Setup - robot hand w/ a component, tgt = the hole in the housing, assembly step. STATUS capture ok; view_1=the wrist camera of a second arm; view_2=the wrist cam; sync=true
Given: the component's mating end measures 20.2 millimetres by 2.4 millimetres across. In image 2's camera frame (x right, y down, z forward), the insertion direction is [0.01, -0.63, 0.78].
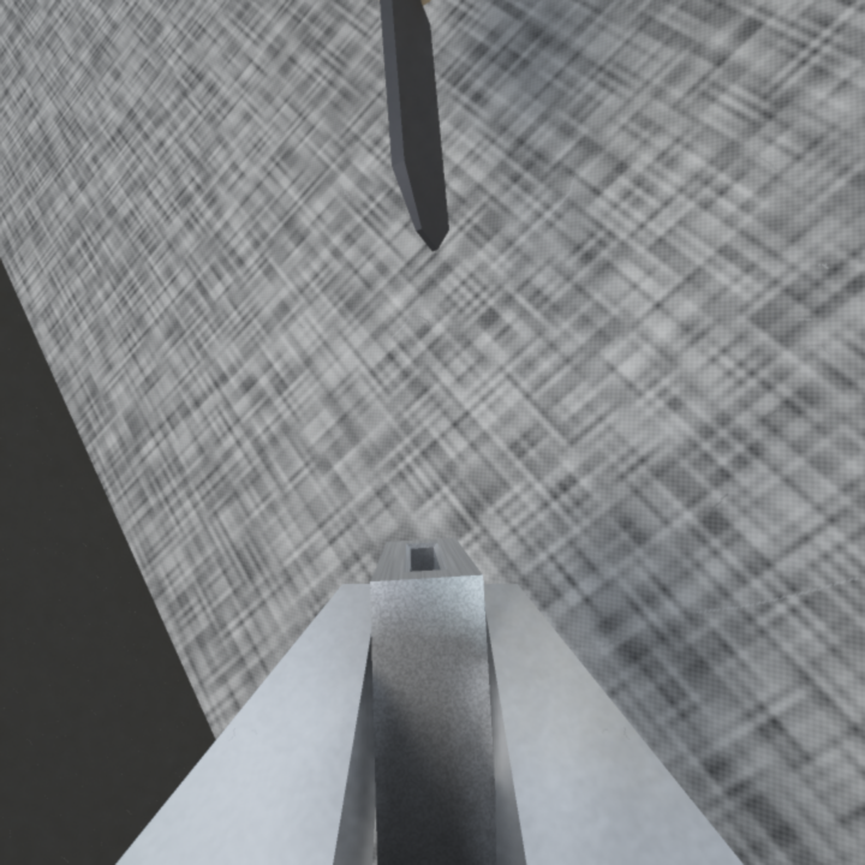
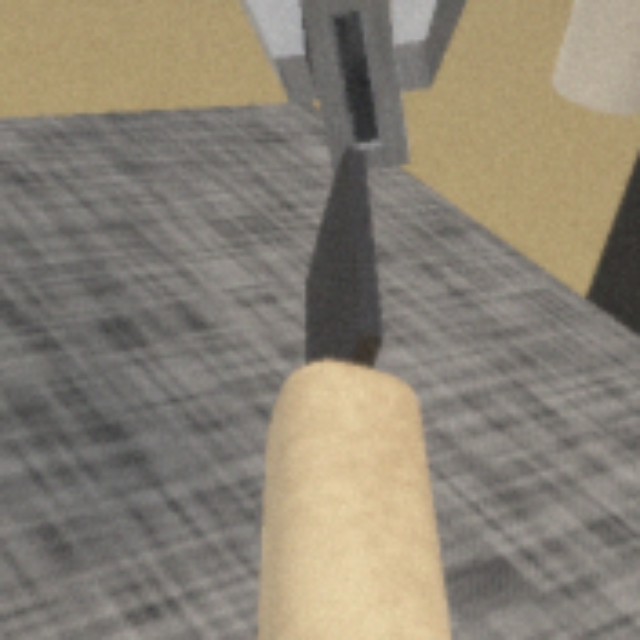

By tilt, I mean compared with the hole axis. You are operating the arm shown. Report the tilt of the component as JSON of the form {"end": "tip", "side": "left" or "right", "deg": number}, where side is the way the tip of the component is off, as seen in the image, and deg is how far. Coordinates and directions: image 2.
{"end": "tip", "side": "left", "deg": 2}
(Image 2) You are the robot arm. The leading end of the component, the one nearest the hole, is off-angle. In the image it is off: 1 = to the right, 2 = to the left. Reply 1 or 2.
2
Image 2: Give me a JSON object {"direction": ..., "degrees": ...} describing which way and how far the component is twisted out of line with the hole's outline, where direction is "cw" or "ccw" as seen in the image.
{"direction": "cw", "degrees": 27}
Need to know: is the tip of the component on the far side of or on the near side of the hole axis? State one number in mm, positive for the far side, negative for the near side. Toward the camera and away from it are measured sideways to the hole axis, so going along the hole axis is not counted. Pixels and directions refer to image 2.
-1.2
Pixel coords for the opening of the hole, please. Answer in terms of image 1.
(423, 554)
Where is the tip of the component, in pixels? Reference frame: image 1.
(427, 240)
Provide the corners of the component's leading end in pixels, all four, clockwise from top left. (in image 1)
(415, 230), (421, 228), (437, 249), (432, 251)
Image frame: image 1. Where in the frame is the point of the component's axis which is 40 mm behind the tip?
(411, 57)
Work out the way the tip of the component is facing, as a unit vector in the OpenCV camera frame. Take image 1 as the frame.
[0.08, 0.99, -0.14]
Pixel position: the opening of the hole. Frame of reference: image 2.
(357, 82)
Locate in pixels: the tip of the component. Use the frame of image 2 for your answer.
(333, 194)
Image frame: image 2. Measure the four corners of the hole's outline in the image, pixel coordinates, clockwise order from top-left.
(334, 19), (360, 15), (379, 141), (355, 145)
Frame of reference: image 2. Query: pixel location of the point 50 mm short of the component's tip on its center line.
(340, 372)
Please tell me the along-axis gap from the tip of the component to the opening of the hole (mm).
57.0 mm
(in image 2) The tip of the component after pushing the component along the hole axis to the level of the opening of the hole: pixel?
(339, 75)
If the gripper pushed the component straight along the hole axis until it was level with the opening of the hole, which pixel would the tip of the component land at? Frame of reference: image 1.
(441, 555)
